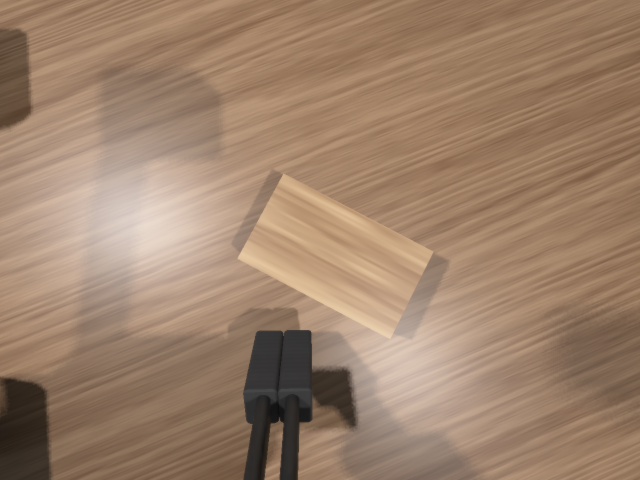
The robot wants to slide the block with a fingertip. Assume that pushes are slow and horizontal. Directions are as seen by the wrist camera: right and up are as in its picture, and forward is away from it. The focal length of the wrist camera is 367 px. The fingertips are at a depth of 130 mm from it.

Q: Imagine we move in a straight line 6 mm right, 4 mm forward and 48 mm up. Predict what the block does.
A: It slides, and turns clockwise by about 45° (seen from above).
